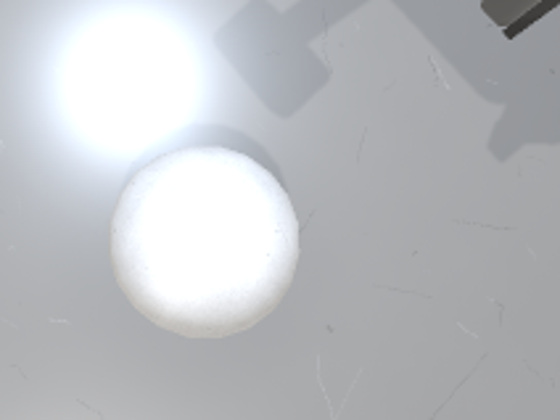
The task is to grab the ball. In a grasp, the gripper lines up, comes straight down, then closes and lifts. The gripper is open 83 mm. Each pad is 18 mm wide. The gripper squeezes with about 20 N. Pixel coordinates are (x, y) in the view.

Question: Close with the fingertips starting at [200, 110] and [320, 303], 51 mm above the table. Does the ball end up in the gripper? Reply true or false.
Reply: false
